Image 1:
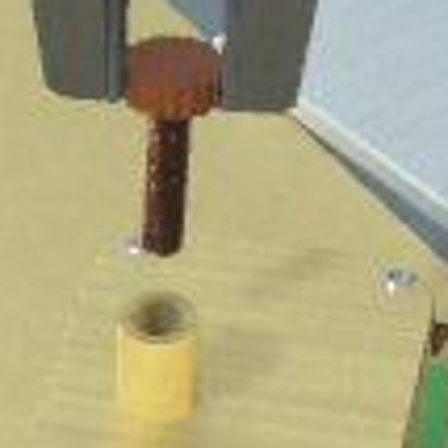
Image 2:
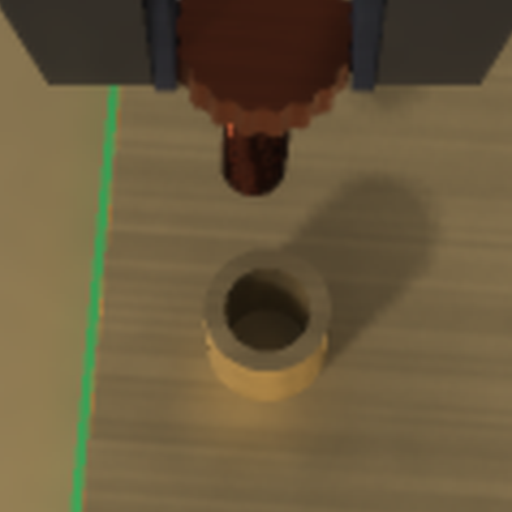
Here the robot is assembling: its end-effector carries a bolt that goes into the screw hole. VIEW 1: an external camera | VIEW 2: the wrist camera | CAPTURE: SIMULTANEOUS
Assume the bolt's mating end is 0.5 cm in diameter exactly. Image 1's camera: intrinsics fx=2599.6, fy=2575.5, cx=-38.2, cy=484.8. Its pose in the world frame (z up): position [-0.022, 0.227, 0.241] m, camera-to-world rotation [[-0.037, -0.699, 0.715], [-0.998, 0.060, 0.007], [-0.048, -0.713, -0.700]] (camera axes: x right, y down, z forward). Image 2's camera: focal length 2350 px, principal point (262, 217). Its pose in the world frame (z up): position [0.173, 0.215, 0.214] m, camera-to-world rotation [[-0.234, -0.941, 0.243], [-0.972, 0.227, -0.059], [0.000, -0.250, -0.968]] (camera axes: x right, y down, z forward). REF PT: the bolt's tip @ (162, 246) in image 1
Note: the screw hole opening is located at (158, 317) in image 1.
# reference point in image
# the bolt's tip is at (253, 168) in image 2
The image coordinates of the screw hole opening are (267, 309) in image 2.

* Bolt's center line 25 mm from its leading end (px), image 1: (173, 66)
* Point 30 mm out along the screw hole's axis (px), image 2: (268, 210)
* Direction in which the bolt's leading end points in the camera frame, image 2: [-0.03, 0.34, 0.94]
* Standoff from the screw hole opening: 2.2 mm
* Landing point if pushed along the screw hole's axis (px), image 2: (253, 176)
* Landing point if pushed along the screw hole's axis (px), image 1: (162, 260)
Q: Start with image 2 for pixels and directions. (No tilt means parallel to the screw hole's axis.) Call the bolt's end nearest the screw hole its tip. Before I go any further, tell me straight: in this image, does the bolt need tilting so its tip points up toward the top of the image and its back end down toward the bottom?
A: Yes
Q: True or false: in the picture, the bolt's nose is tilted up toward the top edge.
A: False
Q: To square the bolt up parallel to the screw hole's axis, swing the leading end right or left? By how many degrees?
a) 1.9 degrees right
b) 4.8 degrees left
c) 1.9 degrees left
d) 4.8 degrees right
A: a
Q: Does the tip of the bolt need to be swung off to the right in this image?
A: Yes.
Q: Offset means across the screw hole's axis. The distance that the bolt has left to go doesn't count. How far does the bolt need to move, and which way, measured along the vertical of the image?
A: 10.6 mm toward the bottom
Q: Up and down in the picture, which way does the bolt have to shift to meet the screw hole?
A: Down
